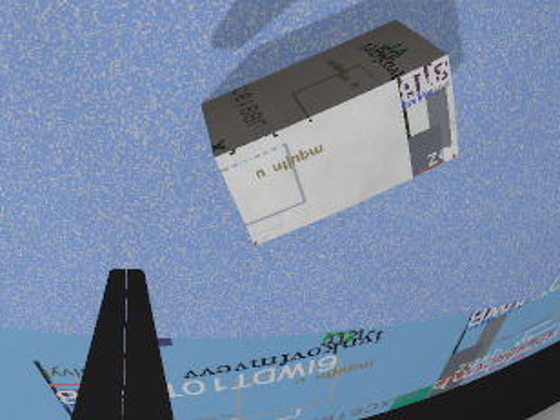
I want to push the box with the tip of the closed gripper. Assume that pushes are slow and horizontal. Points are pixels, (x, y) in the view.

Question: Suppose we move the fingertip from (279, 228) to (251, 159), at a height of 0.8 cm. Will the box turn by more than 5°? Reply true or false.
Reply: true

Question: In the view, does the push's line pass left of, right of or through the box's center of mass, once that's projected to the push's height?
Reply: Left of it
